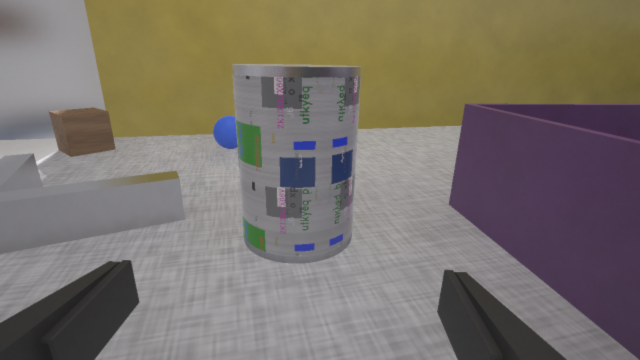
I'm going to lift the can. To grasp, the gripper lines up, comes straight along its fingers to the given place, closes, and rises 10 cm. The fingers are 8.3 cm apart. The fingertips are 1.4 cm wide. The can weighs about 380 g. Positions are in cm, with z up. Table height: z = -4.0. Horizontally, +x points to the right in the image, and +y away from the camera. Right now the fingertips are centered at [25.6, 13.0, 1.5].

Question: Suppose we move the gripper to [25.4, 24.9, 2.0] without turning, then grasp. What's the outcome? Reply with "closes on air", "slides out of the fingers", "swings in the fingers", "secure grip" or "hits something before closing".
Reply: secure grip
